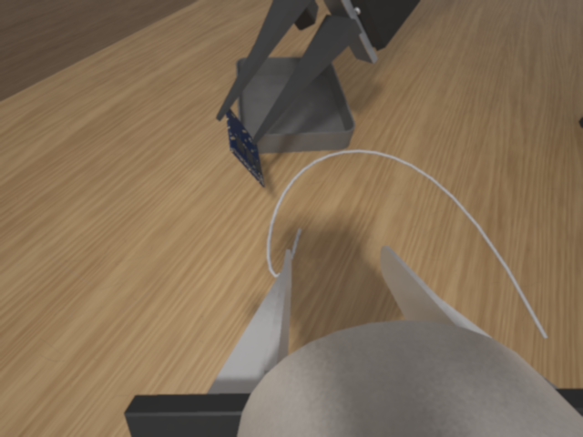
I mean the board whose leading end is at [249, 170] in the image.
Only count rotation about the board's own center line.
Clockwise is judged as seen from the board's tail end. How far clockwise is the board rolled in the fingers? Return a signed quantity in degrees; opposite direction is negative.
-15
